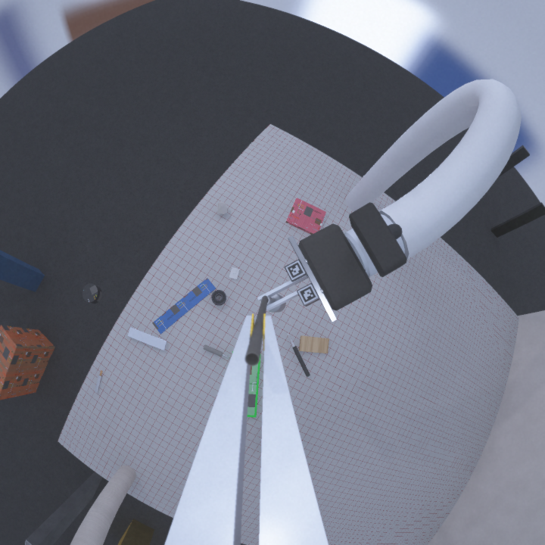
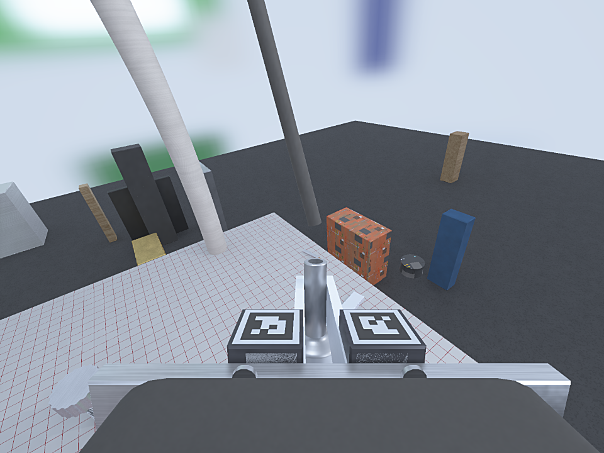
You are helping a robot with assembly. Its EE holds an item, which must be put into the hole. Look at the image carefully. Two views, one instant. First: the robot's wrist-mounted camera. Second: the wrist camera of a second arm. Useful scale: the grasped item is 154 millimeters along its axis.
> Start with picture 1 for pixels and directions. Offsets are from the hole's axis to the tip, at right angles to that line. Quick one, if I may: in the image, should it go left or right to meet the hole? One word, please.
left
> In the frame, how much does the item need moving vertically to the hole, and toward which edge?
0.8 mm, toward the bottom edge
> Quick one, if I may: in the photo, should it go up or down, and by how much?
Down, 0.8 mm
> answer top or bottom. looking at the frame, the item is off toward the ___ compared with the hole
top
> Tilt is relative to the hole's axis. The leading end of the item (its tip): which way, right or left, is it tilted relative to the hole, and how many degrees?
Left, 10°
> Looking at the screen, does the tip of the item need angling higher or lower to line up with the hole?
Lower
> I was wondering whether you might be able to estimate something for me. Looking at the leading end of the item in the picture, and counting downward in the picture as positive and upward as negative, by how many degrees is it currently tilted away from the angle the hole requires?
-12°
